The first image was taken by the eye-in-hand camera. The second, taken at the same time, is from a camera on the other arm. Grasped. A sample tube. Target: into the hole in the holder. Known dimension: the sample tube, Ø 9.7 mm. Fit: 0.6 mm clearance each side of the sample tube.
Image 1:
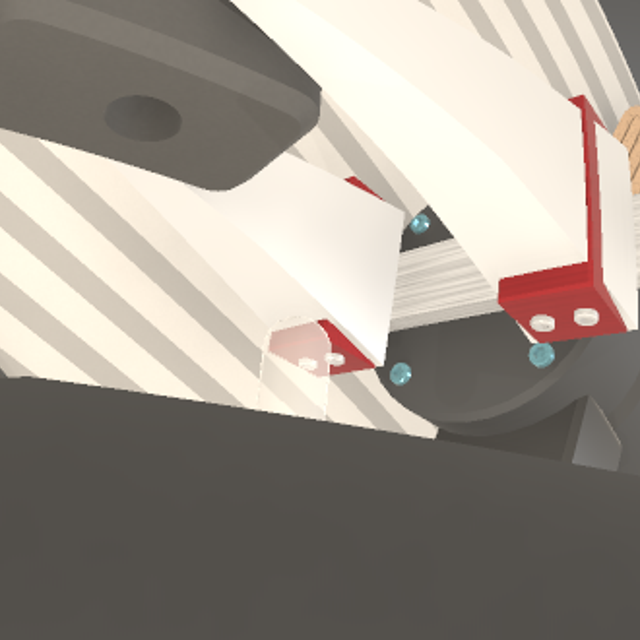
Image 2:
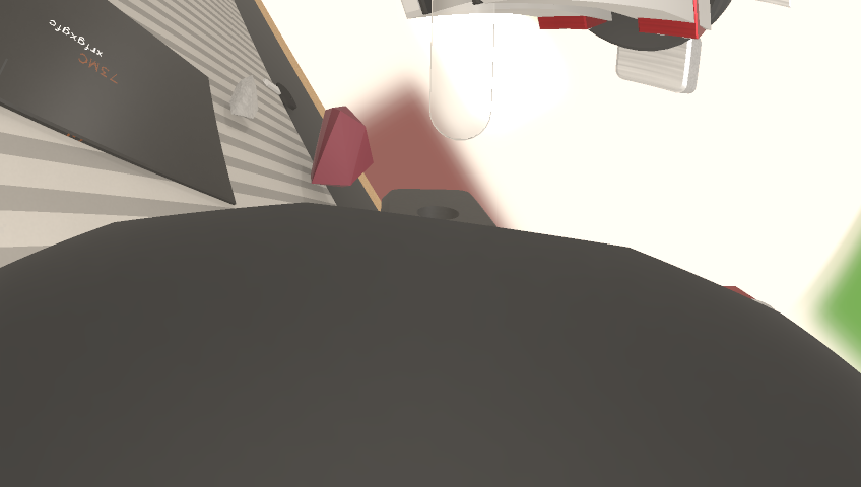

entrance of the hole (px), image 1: (142,119)
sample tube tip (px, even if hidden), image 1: (300,318)
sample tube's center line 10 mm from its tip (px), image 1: (293,385)
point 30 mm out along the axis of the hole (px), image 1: (104,320)
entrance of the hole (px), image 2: (437,212)
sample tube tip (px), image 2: (459,139)
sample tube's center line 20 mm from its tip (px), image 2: (463,15)
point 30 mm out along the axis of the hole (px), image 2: (444,92)
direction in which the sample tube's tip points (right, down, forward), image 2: [-0.02, 0.92, 0.40]
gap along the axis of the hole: 22 mm
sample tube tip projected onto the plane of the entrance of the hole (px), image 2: (450,265)
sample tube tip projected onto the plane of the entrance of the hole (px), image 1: (309,189)

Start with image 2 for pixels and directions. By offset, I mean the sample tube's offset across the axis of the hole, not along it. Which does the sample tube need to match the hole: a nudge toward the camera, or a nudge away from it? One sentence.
It needs a nudge away from the camera.

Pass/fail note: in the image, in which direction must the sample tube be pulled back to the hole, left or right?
Left

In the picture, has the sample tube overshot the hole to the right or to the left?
It has overshot to the right.

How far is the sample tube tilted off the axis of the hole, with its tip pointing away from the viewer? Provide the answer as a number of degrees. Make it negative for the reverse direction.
0

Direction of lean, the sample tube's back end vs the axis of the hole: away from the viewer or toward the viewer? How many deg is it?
0 degrees
